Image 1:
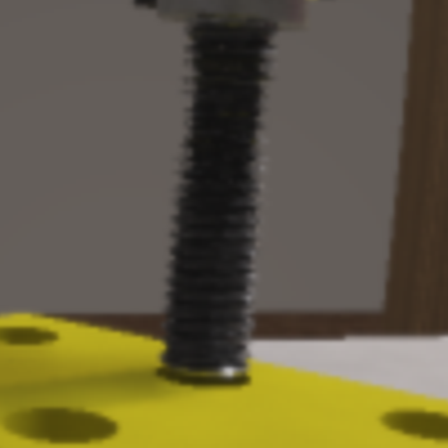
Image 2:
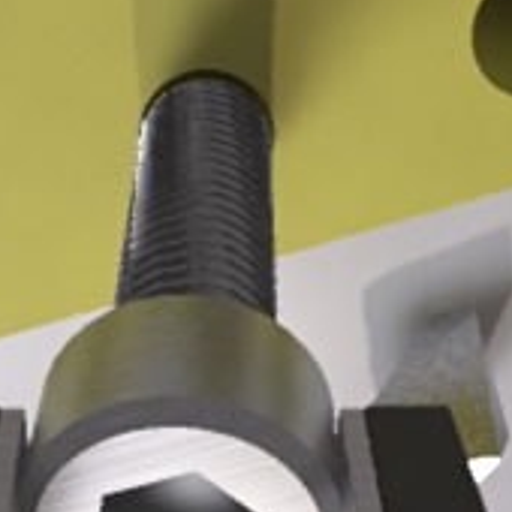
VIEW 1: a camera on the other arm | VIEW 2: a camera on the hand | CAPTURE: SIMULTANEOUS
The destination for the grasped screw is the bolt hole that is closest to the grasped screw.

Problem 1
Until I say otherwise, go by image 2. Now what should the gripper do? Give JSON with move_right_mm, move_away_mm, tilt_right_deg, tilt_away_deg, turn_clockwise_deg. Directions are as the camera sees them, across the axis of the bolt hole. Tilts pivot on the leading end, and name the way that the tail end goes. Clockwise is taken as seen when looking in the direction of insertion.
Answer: {"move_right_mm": 0.0, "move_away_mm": 0.0, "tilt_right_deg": 0, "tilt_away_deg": 0, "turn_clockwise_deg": 0}
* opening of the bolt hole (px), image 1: [203, 375]
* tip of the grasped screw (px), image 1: [204, 367]
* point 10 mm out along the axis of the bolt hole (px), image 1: [207, 329]
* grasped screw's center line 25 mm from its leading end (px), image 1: [214, 249]
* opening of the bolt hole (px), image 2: [207, 136]
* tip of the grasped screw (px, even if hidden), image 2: [206, 141]
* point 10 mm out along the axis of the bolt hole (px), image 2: [205, 164]
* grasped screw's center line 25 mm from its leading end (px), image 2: [201, 217]
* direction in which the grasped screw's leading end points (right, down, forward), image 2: [0.03, -0.62, 0.78]
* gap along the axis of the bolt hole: 1.9 mm
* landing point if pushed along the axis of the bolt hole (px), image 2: [206, 136]
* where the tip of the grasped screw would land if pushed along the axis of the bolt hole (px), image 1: [203, 375]
